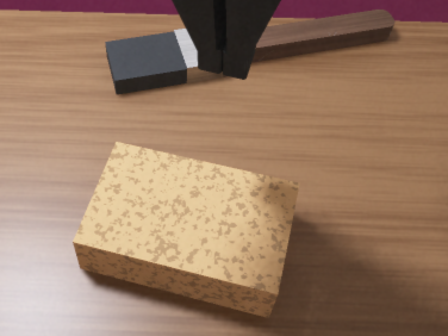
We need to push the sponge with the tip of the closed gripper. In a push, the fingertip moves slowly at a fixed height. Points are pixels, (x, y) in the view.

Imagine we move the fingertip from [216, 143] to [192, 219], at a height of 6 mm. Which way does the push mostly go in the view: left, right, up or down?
down

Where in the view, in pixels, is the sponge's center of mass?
[189, 226]

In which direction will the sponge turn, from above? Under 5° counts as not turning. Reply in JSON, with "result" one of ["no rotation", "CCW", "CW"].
{"result": "no rotation"}
